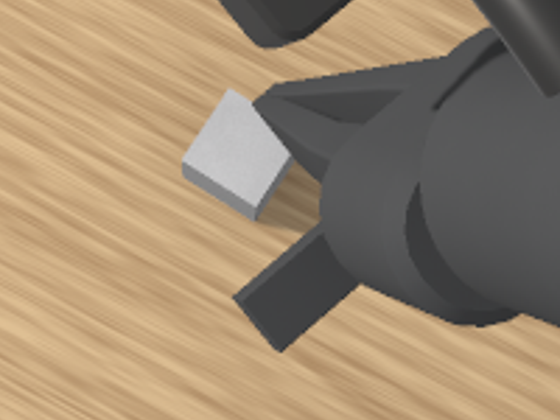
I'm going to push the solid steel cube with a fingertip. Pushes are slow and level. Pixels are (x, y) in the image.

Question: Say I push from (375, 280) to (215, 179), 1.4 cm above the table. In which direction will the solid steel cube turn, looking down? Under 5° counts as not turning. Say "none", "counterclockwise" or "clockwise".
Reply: clockwise
